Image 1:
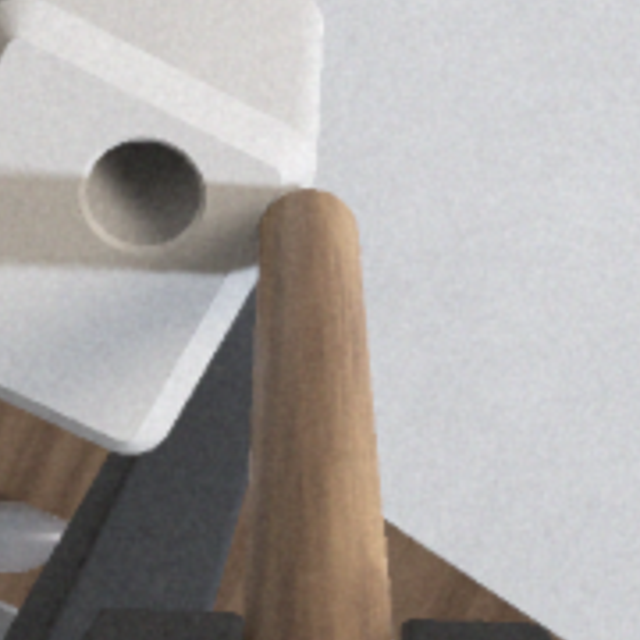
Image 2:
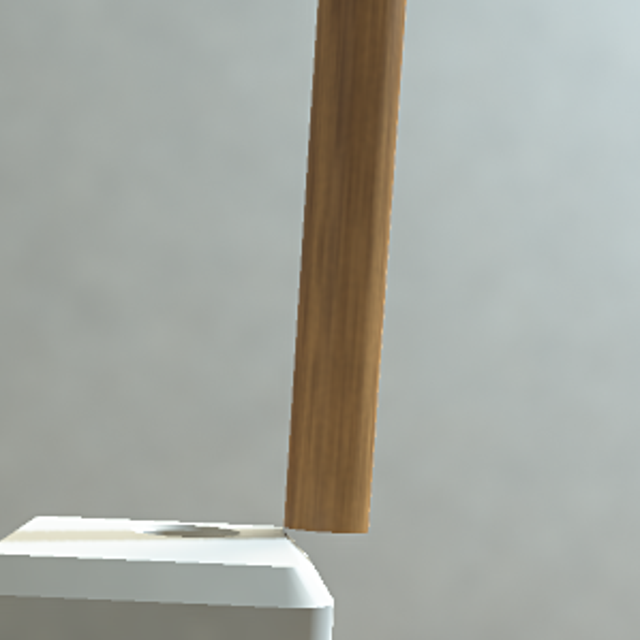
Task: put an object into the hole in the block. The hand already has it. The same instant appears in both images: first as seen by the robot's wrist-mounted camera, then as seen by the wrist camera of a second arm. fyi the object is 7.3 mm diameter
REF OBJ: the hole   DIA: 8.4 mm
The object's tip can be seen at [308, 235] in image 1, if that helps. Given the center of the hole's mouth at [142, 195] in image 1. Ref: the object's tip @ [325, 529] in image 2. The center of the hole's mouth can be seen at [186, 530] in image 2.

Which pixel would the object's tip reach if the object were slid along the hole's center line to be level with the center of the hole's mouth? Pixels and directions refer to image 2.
[325, 532]

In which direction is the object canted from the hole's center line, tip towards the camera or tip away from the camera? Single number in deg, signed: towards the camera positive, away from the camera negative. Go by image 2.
2

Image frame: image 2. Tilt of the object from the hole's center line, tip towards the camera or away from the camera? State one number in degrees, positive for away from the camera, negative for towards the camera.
-2

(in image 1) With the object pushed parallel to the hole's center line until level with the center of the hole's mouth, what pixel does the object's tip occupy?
[309, 233]

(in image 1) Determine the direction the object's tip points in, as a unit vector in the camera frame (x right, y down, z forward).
[-0.03, -0.36, 0.93]

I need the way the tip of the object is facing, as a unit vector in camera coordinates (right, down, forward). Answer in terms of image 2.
[-0.06, 0.99, 0.09]

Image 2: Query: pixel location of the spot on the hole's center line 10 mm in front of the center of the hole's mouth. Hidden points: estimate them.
[190, 411]

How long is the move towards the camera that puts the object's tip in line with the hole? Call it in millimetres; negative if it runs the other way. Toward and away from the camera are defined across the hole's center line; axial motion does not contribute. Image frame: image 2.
3.6

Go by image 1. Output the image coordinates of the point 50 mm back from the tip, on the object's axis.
[316, 608]

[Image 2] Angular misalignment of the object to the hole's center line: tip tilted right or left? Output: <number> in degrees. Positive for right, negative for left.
-1

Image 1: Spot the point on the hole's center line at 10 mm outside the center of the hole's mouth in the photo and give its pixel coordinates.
[128, 250]

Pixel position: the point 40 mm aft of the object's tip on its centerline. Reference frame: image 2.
[358, 54]

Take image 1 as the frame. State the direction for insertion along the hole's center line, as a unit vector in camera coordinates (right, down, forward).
[0.00, -0.38, 0.92]

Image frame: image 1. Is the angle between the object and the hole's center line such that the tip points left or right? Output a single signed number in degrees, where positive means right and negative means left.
-1

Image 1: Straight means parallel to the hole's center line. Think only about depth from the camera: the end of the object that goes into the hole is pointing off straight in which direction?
Away from the camera

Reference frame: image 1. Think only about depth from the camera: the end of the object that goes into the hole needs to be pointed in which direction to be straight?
Toward the camera
